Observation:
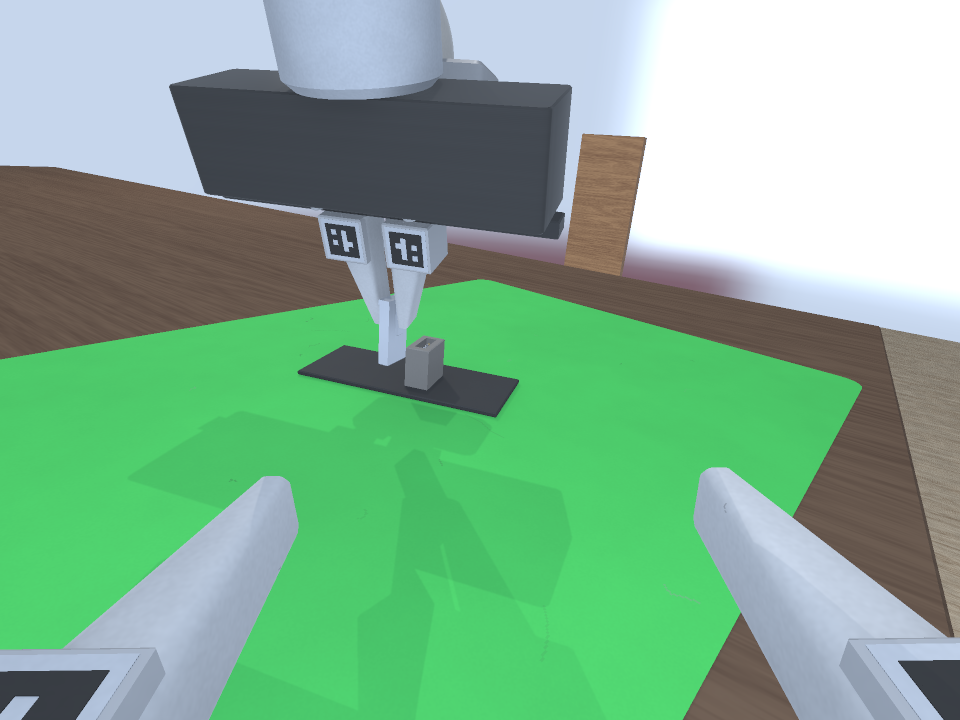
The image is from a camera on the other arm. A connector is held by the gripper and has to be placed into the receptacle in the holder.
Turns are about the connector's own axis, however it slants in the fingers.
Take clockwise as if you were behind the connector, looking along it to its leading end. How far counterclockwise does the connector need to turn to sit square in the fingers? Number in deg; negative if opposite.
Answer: 8
